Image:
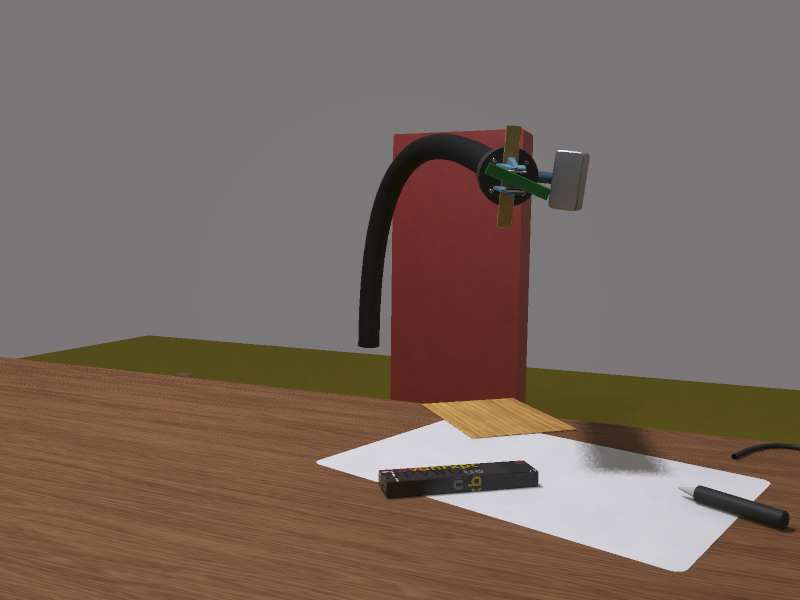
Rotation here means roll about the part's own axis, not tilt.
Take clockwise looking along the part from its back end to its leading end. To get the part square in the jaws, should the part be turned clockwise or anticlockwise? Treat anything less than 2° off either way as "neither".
clockwise
